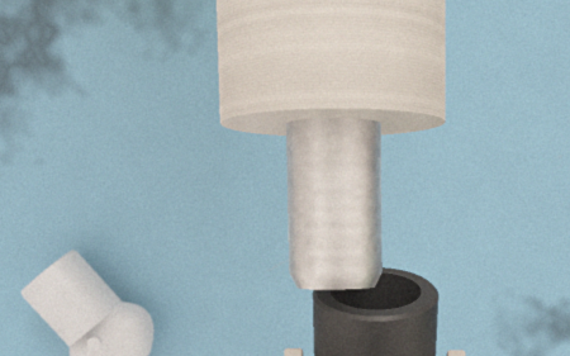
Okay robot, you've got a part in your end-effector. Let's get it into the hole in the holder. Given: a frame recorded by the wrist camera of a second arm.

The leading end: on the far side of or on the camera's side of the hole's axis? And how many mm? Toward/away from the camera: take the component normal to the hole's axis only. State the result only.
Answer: 3.2 mm to the camera's side

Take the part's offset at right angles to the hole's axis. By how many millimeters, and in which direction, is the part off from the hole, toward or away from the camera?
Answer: 3.2 mm toward the camera

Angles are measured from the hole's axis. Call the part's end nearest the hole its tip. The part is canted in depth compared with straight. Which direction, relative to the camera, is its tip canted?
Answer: Toward the camera

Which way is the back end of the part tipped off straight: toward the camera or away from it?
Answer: The back end is tipped away from the camera.
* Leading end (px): (335, 287)
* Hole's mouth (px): (375, 290)
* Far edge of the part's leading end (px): (336, 285)
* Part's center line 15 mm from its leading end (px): (333, 150)
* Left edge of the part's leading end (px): (297, 287)
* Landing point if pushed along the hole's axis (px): (336, 301)
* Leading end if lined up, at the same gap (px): (375, 276)
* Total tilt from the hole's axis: 21°
